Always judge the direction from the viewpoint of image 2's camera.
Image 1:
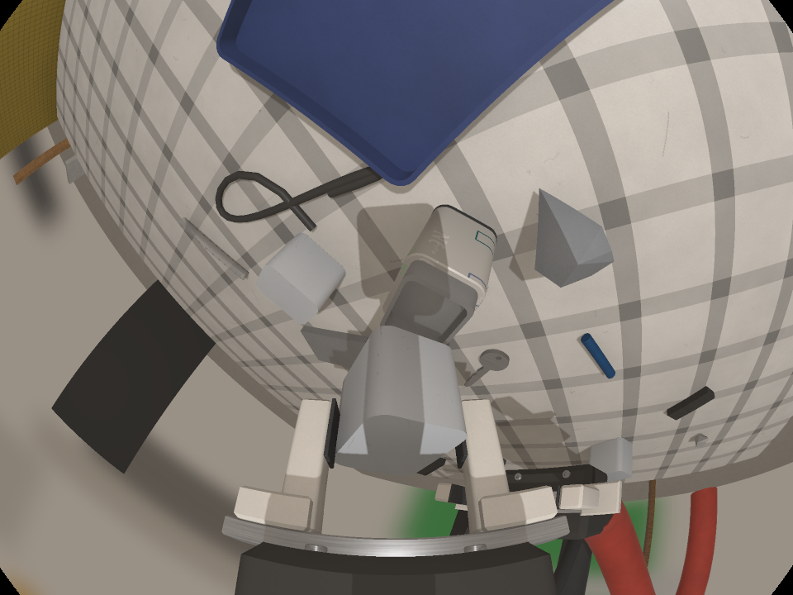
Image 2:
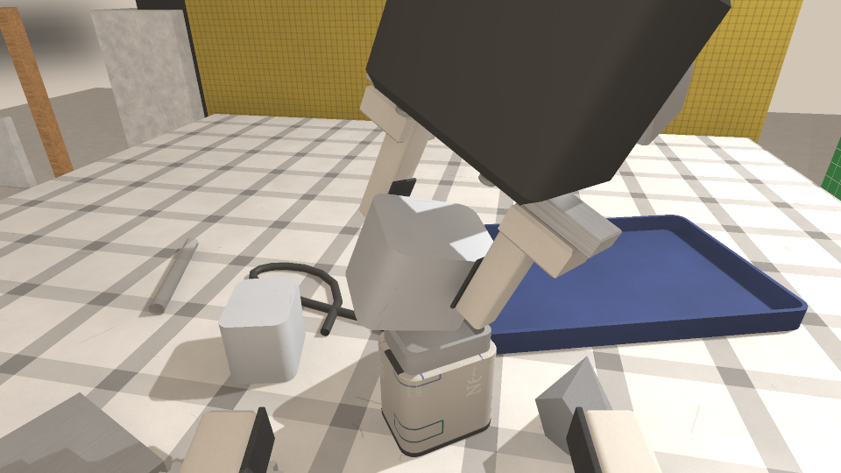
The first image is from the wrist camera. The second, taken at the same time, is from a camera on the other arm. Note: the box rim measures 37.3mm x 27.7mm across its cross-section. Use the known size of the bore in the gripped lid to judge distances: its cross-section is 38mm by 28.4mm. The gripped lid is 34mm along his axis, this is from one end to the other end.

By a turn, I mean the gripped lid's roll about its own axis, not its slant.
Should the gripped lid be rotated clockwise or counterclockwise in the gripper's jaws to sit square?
counterclockwise

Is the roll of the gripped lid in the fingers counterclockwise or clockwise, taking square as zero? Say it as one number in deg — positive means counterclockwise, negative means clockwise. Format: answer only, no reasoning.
-26

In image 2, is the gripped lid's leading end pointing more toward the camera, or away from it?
away
